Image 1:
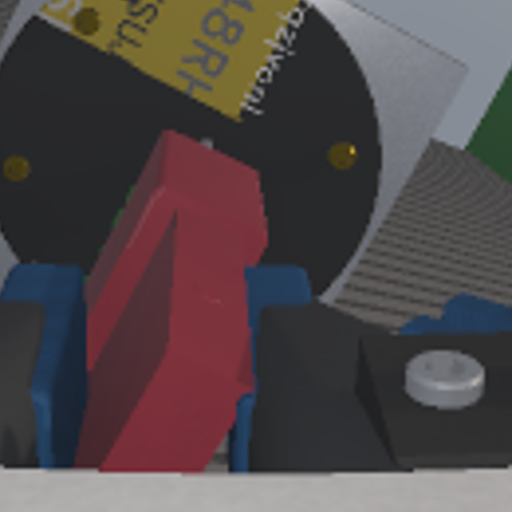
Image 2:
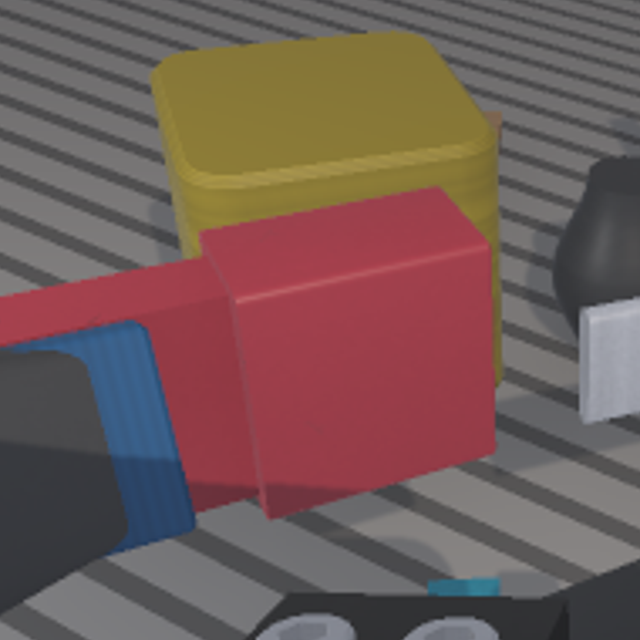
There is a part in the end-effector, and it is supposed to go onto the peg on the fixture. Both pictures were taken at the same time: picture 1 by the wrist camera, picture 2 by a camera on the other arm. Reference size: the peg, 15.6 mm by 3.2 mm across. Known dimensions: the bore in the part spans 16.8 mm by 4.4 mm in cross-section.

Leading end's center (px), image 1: (169, 232)
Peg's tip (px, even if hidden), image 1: (158, 255)
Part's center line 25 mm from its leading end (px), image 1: (162, 309)
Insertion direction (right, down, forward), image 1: [0.21, -0.21, 0.95]
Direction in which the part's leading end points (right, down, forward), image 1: [0.11, -0.25, 0.96]
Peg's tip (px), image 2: (584, 367)
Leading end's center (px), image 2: (468, 322)
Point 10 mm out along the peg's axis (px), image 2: (499, 385)
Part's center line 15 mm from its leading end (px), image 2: (328, 355)
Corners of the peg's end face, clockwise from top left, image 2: (580, 304), (590, 319), (587, 428), (578, 412)
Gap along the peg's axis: 13.0 mm
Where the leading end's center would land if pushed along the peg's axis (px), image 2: (583, 300)
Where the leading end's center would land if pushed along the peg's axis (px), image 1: (180, 204)
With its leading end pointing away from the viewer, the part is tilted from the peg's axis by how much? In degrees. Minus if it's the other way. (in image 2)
5.1
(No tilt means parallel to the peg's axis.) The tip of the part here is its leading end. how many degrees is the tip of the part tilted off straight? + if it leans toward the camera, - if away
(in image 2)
-5.1°
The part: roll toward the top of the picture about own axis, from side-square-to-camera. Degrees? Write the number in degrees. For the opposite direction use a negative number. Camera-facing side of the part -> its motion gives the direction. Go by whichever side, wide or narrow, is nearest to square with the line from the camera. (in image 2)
-34.8
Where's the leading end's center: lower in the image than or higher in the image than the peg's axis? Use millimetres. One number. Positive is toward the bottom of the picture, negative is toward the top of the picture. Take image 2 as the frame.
-7.4
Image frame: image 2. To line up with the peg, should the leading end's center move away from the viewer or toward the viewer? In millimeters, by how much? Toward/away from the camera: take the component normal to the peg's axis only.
Away, 4.6 mm
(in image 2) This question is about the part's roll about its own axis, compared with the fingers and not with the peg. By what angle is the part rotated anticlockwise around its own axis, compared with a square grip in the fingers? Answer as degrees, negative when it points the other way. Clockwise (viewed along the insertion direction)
-26.1
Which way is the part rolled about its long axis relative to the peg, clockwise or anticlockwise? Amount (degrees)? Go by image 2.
Anticlockwise, 1.0°
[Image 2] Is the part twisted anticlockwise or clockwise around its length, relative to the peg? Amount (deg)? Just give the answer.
Anticlockwise, 1.0°
